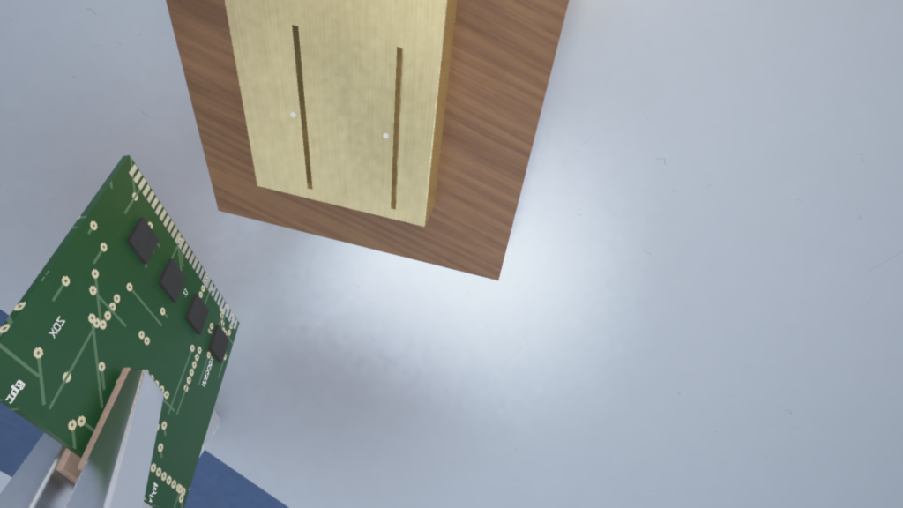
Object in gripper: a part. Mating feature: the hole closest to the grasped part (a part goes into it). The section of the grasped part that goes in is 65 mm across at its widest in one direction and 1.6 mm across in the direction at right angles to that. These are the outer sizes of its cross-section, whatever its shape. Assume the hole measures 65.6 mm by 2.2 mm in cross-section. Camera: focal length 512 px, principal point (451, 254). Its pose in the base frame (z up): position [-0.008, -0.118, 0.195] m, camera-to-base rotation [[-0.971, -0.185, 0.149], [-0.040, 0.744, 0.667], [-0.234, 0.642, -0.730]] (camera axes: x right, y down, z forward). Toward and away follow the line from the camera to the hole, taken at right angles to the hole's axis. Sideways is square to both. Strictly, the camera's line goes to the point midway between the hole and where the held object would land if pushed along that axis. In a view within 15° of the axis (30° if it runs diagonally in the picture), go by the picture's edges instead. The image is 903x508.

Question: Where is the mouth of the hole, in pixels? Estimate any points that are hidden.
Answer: (303, 116)

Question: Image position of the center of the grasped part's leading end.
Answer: (190, 252)

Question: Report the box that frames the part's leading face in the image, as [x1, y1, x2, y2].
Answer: [126, 158, 238, 320]

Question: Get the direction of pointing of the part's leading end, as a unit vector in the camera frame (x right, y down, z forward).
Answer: [-0.06, -0.70, 0.71]

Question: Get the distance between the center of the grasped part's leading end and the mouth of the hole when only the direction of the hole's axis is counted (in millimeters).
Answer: 69.6 mm

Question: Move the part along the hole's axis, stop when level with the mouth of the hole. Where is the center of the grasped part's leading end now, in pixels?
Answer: (301, 135)

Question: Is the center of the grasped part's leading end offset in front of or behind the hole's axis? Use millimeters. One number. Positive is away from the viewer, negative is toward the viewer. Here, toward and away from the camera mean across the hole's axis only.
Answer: 7.1

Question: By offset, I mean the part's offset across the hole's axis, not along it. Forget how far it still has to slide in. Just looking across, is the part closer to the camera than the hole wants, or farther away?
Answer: farther away

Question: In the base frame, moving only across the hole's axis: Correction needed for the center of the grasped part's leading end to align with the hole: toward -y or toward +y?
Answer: -y

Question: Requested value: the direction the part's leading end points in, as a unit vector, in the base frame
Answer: [0.29, -0.04, -0.96]

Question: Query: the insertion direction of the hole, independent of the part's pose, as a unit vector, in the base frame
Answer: [0.00, 0.00, -1.00]

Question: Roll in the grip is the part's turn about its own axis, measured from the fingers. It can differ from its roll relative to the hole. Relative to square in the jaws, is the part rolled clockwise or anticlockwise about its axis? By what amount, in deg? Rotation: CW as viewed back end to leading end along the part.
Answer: anticlockwise, 5°

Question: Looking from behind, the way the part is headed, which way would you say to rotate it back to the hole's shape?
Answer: Clockwise.

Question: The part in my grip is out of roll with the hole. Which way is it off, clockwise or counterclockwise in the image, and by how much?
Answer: Counterclockwise, by 13°.

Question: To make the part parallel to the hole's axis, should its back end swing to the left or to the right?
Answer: left

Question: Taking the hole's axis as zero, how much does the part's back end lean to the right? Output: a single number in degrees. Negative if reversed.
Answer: 14
